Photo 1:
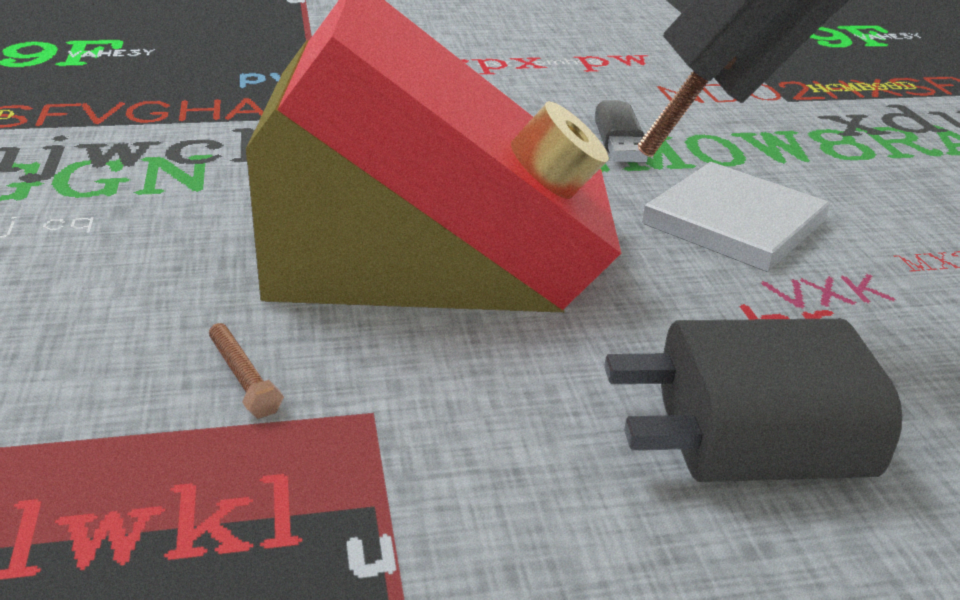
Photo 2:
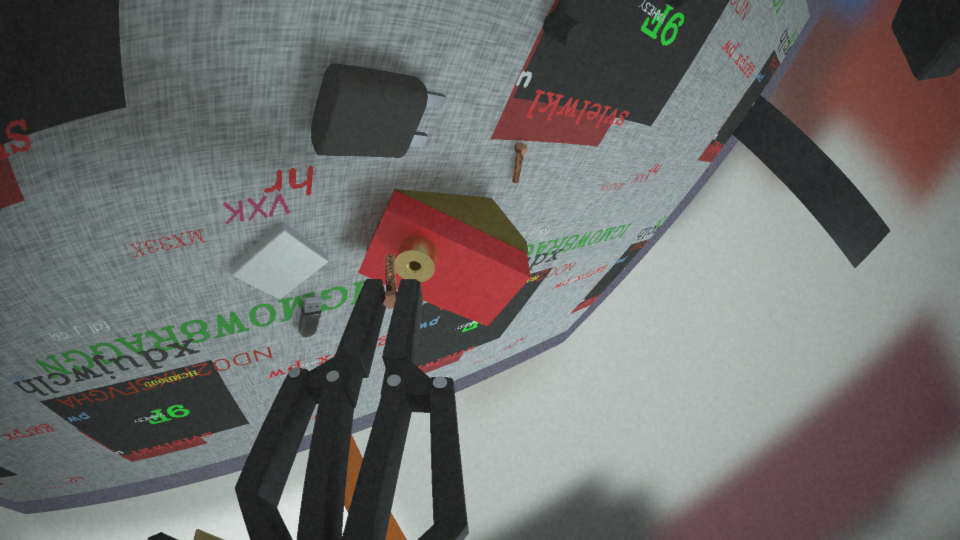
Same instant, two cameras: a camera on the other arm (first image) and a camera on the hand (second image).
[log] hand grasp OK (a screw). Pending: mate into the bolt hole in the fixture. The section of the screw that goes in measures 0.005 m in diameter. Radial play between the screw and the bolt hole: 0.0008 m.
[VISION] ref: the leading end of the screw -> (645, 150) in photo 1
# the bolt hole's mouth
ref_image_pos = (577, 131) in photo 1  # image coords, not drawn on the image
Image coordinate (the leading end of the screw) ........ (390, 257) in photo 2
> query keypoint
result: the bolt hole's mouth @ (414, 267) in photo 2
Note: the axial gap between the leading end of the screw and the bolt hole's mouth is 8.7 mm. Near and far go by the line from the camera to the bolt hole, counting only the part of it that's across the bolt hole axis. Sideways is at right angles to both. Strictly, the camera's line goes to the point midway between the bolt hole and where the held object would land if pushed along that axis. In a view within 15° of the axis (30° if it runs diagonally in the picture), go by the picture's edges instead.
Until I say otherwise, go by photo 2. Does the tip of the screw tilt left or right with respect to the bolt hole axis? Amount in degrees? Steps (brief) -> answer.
Tip at (390, 257)
30 mm back along its center line: (391, 298)
If it were straight, that would be at (376, 299)
The difference has a component of 14.3 px right
At about 2.28 px/mm, that's 14.3 / 2.28 = 6.3 mm
Its back end leans asin(6.3 / 30) = 12° that way, so its tip points left
=> left, 12 deg
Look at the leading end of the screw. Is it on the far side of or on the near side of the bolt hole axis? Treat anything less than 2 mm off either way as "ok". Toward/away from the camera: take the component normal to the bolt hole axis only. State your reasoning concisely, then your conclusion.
Photo 2: tip at (390, 257), bolt hole at (414, 267)
Photo 1: tip at (645, 150), bolt hole at (577, 131)
Let g be the gap along the axis, d the offset away from photo 2's camera, and s the offset to the right in photo 2
s ≈ -13.4 mm
In photo 2 it looks -1.7 mm out along the axis: 0.65 g + 0.76 d + 0.04 s = -1.7
In photo 1 it looks 8.2 mm out along the axis: 0.97 g + 0.21 d - 0.12 s = 8.2
Solving: g = 8.7 mm, d = -9.0 mm
=> near side
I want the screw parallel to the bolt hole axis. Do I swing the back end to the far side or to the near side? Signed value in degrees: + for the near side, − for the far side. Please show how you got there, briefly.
Tip at (390, 257)
30 mm back along its center line: (391, 298)
If it were straight, that would be at (376, 299)
The difference has a component of 3.7 px to the near side
At about 1.58 px/mm, that's 3.7 / 1.58 = 2.3 mm
Its back end leans asin(2.3 / 30) = 4° that way, so its tip points to the far side
=> -4
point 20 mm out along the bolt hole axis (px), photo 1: (631, 73)
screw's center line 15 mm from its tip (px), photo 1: (679, 104)
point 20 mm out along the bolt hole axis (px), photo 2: (408, 292)
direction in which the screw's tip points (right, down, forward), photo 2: [-0.21, -0.62, 0.76]
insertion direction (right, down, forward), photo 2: [0.02, -0.64, 0.77]
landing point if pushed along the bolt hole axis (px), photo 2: (393, 247)
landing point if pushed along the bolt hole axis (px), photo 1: (621, 175)
